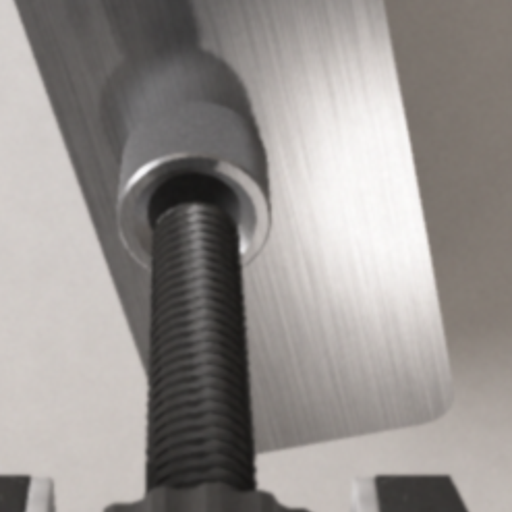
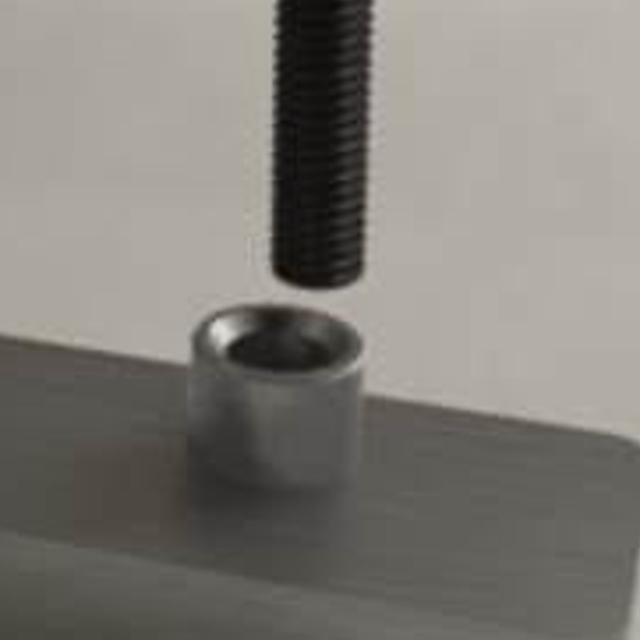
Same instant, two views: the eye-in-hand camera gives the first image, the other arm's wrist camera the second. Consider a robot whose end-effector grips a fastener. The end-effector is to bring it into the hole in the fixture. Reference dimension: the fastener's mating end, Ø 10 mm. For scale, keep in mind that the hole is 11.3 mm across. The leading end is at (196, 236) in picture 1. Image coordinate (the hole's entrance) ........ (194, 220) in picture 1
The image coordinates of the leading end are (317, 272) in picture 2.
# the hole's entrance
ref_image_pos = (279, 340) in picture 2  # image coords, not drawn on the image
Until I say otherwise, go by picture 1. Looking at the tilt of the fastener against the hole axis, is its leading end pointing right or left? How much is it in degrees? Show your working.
Leading end at (196, 236)
30 mm back along its center line: (199, 430)
If it were straight, that would be at (194, 419)
The difference has a component of 5.3 px right
At about 10.94 px/mm, that's 5.3 / 10.94 = 0.5 mm
Its back end leans asin(0.5 / 30) = 1° that way, so its leading end points left
Final answer: Left, 1 deg
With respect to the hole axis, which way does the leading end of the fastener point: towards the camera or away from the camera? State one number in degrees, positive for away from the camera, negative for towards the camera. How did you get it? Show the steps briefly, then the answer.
If it were straight, the fastener would be seen about 34° from end-on
It's seen about 36° from end-on
Its back end leans 36 - 34 = 2° away from the camera, so its leading end points towards the camera
Final answer: -2
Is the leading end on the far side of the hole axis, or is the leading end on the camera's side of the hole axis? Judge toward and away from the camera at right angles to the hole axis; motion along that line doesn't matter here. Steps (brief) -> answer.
Picture 1: leading end at (196, 236), hole at (194, 220)
Picture 2: leading end at (317, 272), hole at (279, 340)
Let g be the gap along the axis, d the offset away from picture 1's camera, and s the offset to the right in picture 1
s ≈ 0.2 mm
In picture 1 it looks 1.7 mm out along the axis: 0.55 g + 0.84 d = 1.7
In picture 2 it looks 7.3 mm out along the axis: 0.89 g + 0.19 d - 0.41 s = 7.3
Solving: g = 9.1 mm, d = -4.0 mm
Final answer: Camera's side
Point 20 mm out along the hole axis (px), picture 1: (193, 324)
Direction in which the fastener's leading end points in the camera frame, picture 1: [-0.02, -0.59, 0.81]
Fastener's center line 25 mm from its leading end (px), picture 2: (322, 44)
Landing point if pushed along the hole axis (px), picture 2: (311, 350)
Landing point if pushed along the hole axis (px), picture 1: (196, 193)
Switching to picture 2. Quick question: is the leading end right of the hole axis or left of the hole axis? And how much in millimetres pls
Right, 3.4 mm
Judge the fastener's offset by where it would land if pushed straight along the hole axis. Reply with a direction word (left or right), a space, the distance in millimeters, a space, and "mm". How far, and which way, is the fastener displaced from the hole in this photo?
right 3.4 mm
